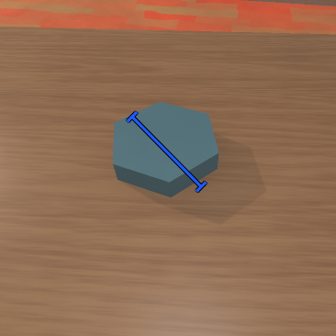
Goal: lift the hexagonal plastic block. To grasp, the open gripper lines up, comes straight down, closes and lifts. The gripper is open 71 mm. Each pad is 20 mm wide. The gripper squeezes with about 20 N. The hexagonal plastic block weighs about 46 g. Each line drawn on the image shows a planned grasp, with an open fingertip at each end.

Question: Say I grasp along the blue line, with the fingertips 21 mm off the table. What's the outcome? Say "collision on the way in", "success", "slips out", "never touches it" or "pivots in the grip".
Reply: never touches it
